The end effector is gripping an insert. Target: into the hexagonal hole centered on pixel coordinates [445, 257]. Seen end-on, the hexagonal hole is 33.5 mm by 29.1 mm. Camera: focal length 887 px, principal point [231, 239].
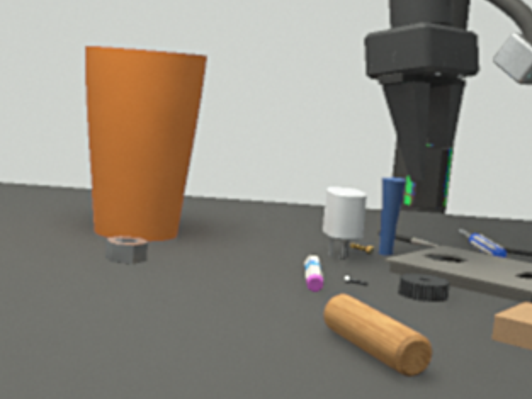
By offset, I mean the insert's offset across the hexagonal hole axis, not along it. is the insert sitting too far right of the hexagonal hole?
no
